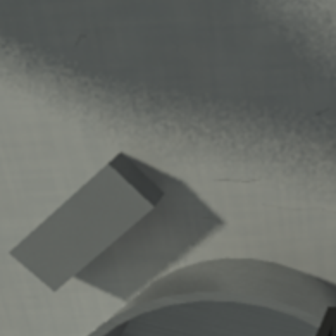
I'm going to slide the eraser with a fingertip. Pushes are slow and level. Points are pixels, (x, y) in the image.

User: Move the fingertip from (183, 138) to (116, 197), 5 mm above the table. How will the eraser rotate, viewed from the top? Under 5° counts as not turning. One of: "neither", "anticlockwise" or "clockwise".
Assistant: neither
